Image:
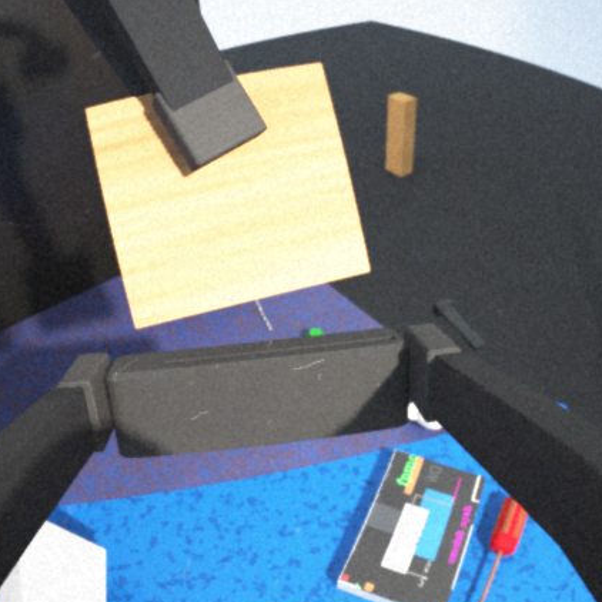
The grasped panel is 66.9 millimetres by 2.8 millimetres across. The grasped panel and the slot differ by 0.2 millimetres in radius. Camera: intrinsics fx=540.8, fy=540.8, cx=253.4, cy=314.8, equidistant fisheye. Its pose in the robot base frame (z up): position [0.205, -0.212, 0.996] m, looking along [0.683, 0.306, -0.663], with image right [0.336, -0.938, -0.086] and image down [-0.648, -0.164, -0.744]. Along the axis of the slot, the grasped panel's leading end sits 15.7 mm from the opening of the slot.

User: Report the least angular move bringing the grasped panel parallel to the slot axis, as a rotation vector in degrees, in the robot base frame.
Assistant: [9, -3, -4]
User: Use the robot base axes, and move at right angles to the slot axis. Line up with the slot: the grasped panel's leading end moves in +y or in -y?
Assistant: -y
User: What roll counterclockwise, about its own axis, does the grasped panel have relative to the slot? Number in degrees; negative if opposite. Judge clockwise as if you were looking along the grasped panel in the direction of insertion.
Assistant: 5
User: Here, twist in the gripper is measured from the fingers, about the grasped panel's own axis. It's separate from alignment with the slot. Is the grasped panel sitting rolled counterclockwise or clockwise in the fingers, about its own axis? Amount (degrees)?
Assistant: clockwise, 8°
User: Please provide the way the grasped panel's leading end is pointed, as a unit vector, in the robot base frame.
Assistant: [-0.45, -0.32, -0.83]
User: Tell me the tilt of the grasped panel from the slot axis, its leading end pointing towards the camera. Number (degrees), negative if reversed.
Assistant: 6
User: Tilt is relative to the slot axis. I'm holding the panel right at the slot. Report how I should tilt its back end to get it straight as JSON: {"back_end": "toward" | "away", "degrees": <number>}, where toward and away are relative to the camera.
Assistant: {"back_end": "toward", "degrees": 6}
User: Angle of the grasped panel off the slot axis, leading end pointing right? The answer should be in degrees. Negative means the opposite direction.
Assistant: 8
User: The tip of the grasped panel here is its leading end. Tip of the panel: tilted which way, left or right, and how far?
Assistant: 8° to the right
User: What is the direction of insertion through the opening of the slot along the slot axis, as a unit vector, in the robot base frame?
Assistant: [-0.42, -0.16, -0.89]
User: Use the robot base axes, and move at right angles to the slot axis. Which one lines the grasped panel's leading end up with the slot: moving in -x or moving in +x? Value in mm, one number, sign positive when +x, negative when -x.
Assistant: 2.6
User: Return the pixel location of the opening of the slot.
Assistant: (281, 350)
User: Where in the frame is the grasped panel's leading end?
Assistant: (255, 298)
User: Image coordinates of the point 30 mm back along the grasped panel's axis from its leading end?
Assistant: (230, 191)
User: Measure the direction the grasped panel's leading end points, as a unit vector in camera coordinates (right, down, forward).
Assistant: [0.22, 0.96, 0.14]
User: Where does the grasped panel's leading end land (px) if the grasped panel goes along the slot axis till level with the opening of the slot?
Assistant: (260, 352)
